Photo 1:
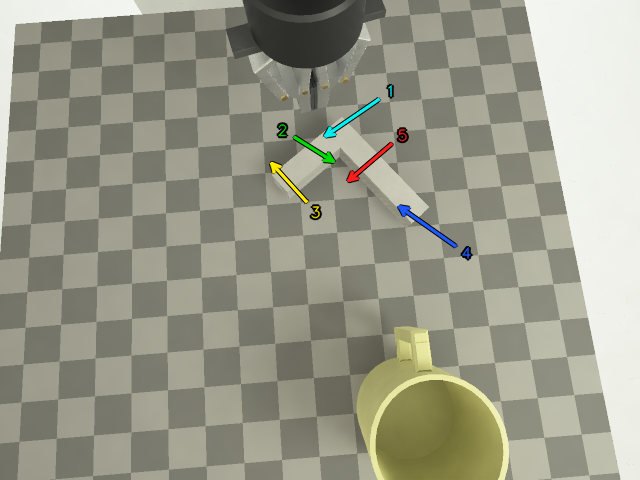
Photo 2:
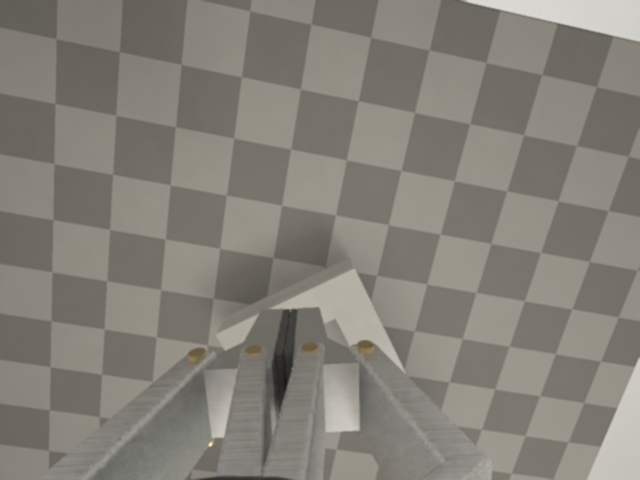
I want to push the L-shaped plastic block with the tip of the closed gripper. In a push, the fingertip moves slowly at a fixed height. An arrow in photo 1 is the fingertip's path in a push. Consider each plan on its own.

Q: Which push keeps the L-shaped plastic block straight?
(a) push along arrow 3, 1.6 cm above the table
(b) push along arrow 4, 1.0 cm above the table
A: (b)
